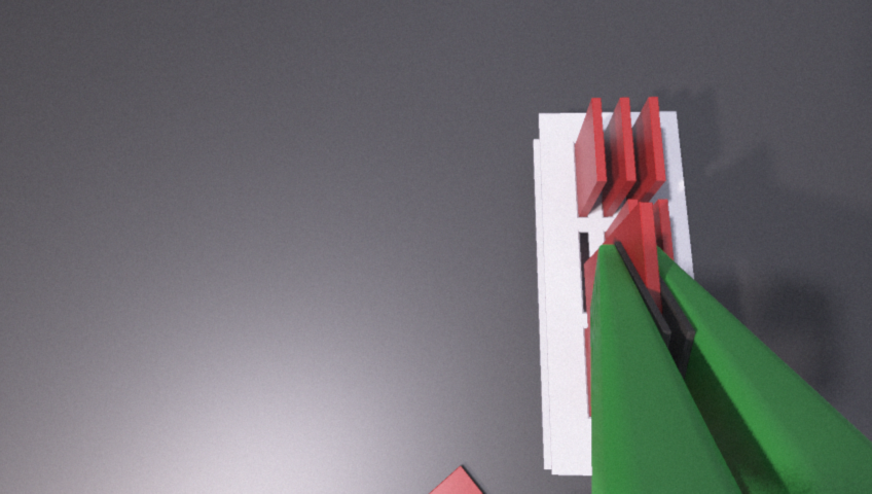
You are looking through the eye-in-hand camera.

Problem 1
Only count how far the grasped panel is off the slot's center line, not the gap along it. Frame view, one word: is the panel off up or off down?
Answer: down
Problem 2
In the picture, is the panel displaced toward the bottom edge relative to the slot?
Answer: Yes
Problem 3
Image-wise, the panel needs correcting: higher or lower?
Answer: Higher
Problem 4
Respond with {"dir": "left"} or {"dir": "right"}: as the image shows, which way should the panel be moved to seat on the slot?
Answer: {"dir": "right"}
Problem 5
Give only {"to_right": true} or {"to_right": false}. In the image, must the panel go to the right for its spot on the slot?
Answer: {"to_right": true}
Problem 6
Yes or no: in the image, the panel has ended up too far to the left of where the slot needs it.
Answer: Yes
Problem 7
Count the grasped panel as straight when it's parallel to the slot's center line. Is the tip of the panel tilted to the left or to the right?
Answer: The tip is tilted to the left.
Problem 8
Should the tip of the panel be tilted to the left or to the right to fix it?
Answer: The tip should be tilted to the right.
